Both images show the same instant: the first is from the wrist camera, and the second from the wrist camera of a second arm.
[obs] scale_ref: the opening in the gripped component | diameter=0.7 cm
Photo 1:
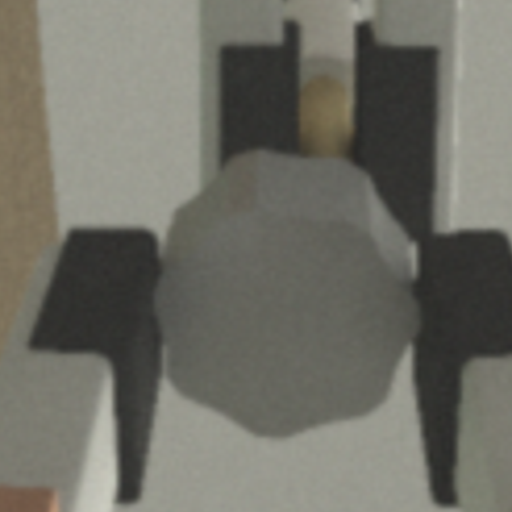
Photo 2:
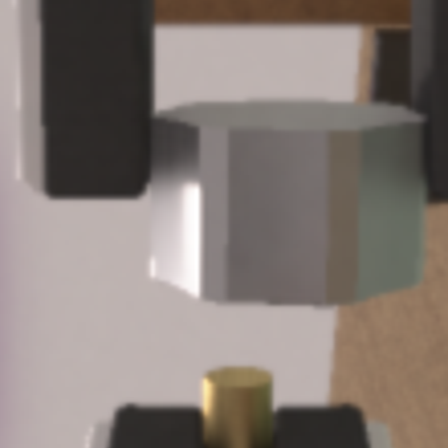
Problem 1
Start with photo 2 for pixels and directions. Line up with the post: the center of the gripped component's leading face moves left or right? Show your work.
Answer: Leading end at (287, 274), post at (238, 376)
Gap along the axis ≈ 9.9 mm
Pushed straight on, it lands at (286, 374)
Its miss has a component of 47.8 px right
Scale that way ≈ 10.45 px/mm
Offset = 47.8 / 10.45 = 4.6 mm
=> left
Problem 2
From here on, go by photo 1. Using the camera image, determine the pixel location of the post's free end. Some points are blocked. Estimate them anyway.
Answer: (328, 214)
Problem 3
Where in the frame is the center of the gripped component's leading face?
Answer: (286, 258)
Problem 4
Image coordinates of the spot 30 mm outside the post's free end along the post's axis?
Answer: (334, 345)
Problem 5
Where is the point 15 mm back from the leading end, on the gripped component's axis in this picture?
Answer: (284, 326)
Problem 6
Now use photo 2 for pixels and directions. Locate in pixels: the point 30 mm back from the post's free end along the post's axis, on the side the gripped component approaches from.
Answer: (238, 63)
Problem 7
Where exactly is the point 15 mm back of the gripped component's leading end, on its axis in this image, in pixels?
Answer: (289, 117)
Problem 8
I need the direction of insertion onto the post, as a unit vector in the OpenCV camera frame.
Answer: [0.00, 1.00, 0.09]
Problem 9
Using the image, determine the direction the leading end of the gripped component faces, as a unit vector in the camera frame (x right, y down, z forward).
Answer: [-0.01, 1.00, 0.09]
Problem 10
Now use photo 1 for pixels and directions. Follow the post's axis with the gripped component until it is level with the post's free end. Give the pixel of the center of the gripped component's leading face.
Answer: (287, 220)
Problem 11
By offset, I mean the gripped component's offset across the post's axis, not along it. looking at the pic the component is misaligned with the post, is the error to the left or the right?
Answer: to the left
